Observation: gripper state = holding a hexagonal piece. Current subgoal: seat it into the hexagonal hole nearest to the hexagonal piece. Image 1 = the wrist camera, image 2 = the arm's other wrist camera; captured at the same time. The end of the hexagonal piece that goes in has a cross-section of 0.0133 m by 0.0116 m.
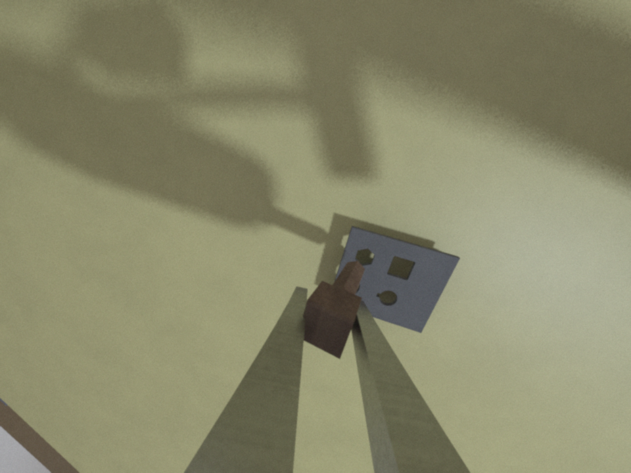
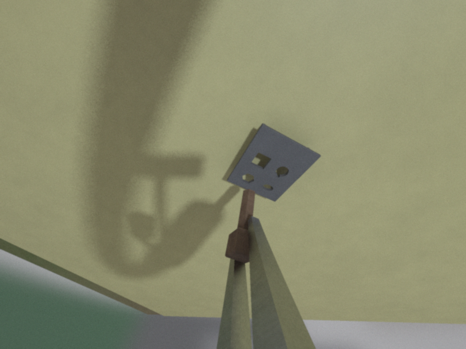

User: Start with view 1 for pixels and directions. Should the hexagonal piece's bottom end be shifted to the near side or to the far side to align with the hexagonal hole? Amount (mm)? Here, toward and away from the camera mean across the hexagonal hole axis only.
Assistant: Near side, 2.9 mm

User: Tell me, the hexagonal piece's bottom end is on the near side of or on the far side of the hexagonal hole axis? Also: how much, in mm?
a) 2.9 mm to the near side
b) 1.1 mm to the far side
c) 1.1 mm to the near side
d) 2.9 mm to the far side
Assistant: d

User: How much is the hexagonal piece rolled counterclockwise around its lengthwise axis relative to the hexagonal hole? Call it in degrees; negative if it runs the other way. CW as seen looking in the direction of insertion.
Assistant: 0

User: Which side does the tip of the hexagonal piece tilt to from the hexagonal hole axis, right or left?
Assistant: Right

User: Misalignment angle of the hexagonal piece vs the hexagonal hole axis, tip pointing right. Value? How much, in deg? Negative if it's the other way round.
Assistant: +10

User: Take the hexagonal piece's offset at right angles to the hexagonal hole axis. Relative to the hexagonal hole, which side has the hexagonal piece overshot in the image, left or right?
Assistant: Left

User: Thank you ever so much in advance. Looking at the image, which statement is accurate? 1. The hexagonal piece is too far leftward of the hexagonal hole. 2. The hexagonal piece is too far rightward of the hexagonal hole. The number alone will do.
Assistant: 1

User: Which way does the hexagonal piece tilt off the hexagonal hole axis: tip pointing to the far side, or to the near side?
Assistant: Far side

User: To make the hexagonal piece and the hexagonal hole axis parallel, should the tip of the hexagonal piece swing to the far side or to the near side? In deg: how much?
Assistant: Near side, 3 deg
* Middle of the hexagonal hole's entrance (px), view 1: (364, 257)
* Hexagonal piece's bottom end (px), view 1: (354, 270)
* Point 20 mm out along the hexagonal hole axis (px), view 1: (365, 270)
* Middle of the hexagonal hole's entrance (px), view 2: (248, 178)
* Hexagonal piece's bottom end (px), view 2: (249, 193)
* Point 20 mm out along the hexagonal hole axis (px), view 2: (247, 191)
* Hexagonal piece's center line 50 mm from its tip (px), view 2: (242, 243)
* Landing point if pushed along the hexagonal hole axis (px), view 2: (249, 183)
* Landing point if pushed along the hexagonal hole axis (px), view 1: (355, 261)

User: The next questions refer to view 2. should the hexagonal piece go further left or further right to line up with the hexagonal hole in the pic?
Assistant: further left

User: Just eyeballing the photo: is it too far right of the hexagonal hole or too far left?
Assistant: It's too far right.
